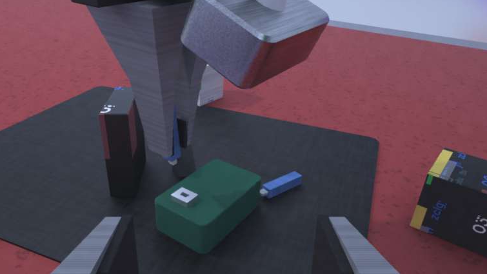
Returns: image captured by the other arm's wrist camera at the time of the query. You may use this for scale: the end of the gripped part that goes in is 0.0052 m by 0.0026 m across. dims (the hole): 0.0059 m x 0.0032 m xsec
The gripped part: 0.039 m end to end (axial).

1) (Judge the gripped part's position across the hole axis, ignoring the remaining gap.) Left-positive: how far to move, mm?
-6.5 mm
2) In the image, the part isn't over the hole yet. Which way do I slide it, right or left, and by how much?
Right, 6.5 mm
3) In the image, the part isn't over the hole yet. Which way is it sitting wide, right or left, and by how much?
Left, 6.5 mm
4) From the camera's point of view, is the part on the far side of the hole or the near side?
The far side
